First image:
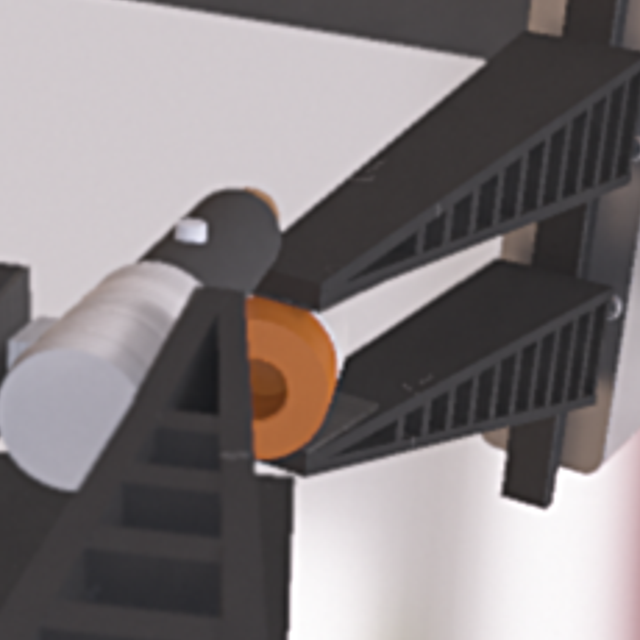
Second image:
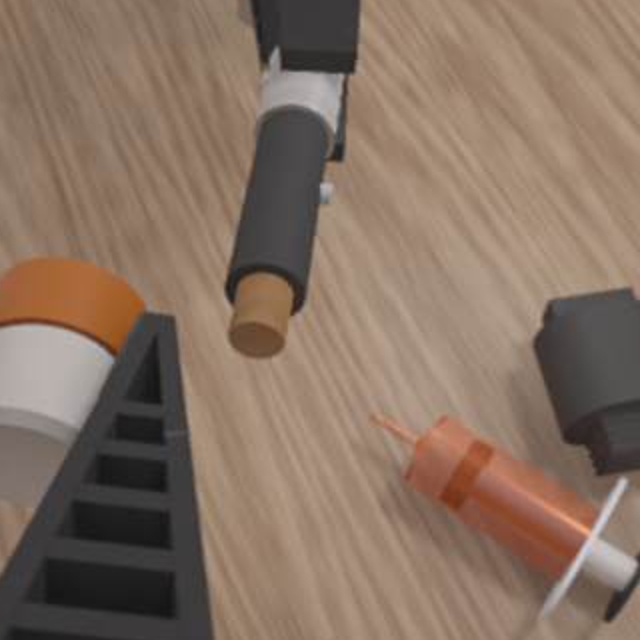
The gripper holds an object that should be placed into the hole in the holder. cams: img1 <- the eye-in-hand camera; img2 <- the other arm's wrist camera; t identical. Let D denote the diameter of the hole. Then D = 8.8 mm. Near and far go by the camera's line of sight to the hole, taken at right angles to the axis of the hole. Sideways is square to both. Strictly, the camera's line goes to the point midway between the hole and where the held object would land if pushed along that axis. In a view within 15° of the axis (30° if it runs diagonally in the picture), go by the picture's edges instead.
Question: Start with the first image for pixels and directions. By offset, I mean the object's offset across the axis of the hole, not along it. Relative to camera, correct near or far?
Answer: Far
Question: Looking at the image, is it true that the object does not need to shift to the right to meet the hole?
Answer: No
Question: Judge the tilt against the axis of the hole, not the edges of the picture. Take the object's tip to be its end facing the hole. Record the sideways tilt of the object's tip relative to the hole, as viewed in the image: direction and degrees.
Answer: Right, 1.9°
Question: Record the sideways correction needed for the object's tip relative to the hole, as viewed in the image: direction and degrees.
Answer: Left, 1.9°
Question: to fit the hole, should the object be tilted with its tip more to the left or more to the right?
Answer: left
